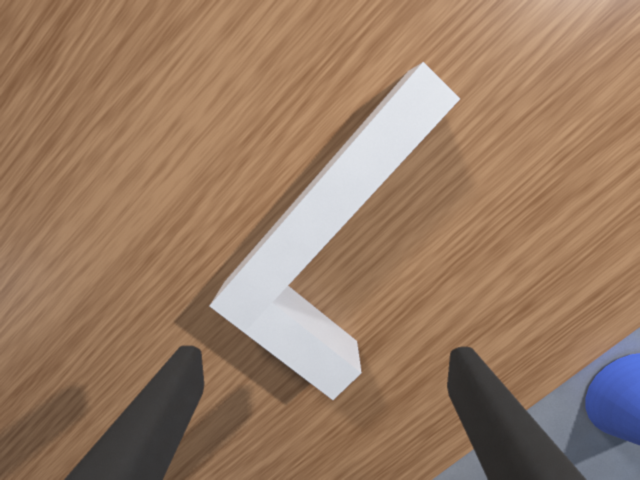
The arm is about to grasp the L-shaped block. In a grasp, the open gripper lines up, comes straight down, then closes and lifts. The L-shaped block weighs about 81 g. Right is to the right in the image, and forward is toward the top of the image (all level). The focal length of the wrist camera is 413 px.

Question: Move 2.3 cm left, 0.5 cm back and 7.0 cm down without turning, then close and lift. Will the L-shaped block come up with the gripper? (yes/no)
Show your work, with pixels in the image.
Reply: Open fingertips: (196, 287) and (350, 288)
Their height above the table: 1.4 cm
Way in: clear.
The fingers overlap it by 1.3 cm from their tips.
Width at the pads: 3.3 cm
Once gripped, the pads press on it about 20° from head-on.
Weight: about 81 g
Center of mass: (319, 244), 3.5 cm horizontally from the middle of where it's gripped
The pads can hold that.
Answer: yes
